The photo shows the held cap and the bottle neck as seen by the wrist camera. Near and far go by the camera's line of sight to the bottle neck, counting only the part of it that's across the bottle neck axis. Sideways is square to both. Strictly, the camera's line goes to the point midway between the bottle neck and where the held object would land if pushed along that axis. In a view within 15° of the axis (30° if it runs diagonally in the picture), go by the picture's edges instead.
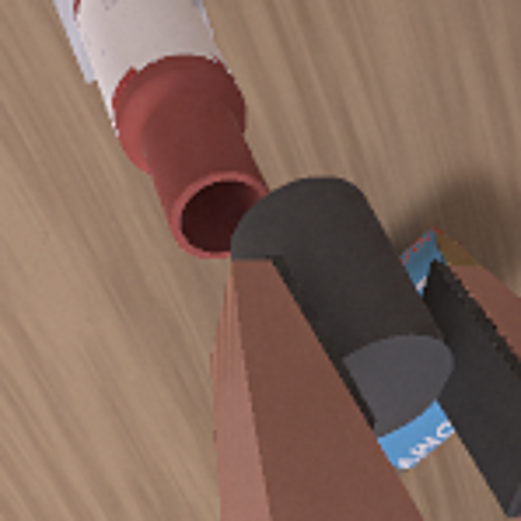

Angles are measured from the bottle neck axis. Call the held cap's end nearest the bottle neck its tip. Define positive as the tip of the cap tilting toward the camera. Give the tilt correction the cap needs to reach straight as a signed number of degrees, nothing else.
-9

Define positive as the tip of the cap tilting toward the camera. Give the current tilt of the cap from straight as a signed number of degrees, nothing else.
9

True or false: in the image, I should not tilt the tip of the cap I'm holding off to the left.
True

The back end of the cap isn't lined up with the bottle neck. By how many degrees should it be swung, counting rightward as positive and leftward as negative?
-2°

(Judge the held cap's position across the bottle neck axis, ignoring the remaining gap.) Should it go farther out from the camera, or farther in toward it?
Farther out from the camera, 2.6 mm.

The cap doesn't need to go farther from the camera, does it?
Yes, it does.

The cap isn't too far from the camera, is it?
No, it isn't.

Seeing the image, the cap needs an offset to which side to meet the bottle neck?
The left

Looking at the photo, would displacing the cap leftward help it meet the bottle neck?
Yes

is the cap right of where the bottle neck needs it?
yes
